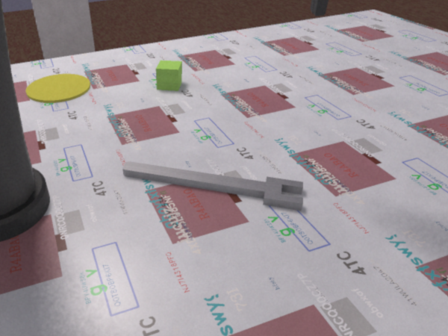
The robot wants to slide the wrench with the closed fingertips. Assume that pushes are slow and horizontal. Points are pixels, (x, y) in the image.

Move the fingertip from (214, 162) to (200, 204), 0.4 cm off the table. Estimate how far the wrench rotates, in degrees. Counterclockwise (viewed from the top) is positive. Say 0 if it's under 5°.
30
